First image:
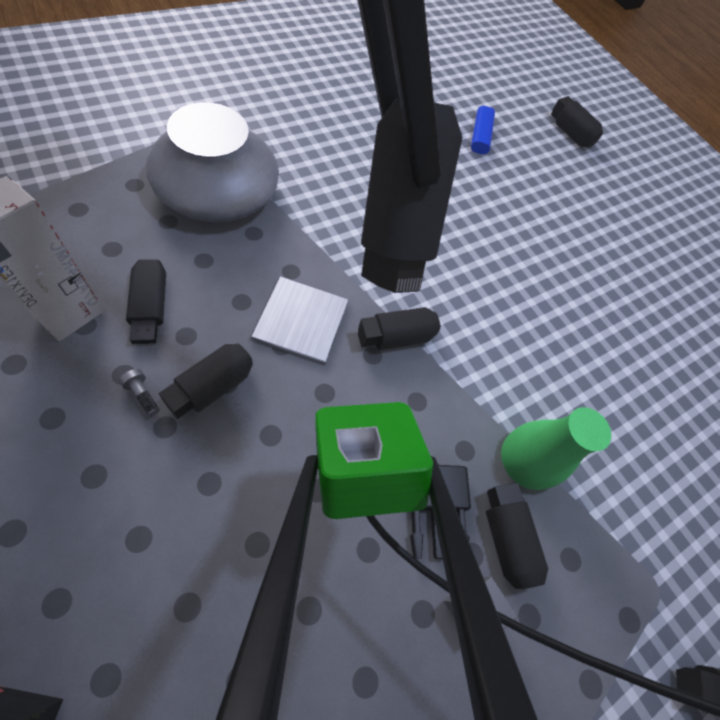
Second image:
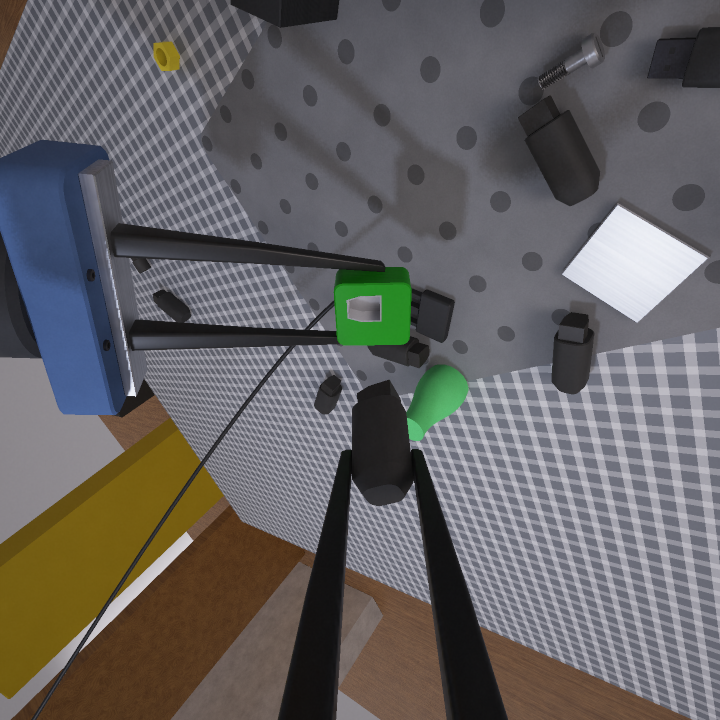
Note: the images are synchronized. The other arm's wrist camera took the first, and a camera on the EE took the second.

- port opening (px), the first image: x=359, y=443
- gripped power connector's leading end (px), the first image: x=392, y=283
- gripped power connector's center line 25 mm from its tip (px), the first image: x=408, y=190
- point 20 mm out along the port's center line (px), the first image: x=361, y=392
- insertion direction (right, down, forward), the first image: [-0.02, 0.87, 0.49]
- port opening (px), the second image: x=364, y=309
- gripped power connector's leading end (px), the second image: x=378, y=394
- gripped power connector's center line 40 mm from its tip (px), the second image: x=383, y=482
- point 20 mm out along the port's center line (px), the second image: x=363, y=331
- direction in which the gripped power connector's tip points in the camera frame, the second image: [-0.01, -0.68, 0.73]
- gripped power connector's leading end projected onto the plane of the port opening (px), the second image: x=376, y=324
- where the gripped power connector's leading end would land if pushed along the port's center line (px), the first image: x=383, y=430
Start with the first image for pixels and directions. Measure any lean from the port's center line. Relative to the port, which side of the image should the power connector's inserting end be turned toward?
Right
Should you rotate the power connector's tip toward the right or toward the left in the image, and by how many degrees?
Toward the right, 6.5°
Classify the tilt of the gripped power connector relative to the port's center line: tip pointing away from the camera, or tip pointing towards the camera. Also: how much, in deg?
towards, 2.8°
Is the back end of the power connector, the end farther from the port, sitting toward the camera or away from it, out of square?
Away from it
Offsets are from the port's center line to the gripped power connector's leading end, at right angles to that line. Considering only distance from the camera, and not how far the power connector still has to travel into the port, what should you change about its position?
Move it closer to the camera
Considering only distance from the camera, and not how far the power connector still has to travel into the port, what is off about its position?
It is too far from the camera
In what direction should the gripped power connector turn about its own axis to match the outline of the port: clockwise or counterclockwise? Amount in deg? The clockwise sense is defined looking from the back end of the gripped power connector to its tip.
clockwise, 22.4°
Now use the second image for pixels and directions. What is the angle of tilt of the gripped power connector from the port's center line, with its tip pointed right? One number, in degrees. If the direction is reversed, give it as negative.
-1.5
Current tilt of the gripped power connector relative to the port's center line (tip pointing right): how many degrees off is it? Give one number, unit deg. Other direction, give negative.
-1.5
